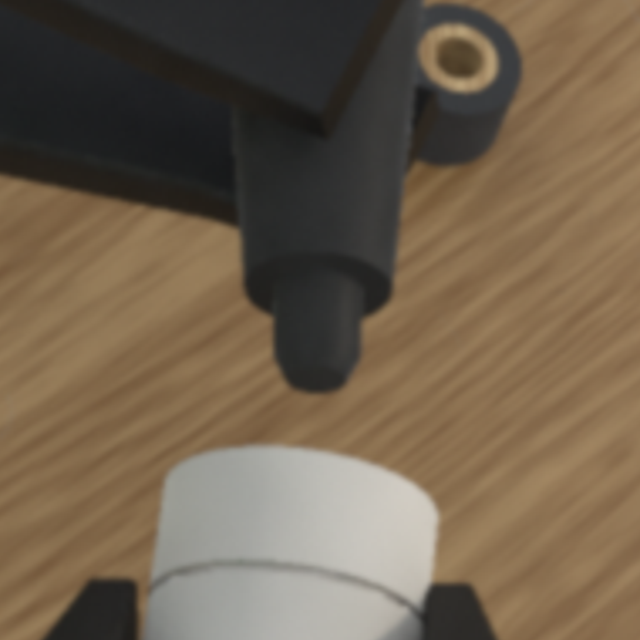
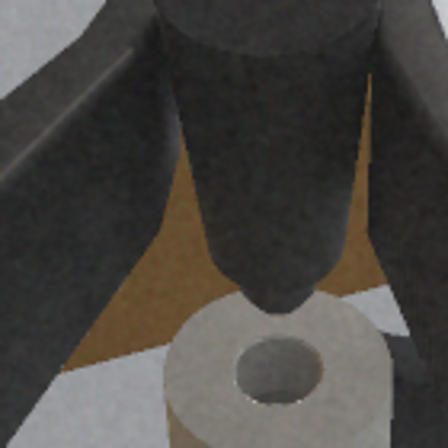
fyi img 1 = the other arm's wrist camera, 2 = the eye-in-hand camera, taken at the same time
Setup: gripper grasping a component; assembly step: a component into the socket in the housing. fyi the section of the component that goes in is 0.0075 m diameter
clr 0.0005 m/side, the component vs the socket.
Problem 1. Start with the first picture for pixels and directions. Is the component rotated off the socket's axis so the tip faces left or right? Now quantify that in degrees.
right, 5°
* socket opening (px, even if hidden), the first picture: [301, 504]
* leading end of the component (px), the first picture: [316, 380]
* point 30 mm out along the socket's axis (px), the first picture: [341, 182]
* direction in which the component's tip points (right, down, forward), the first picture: [-0.01, 0.96, -0.28]
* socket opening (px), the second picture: [277, 369]
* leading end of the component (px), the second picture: [278, 293]
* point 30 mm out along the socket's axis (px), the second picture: [270, 147]
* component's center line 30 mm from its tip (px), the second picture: [270, 75]
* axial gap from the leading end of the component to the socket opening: 11.1 mm
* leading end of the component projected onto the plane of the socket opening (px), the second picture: [280, 369]
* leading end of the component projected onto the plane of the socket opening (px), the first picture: [300, 503]
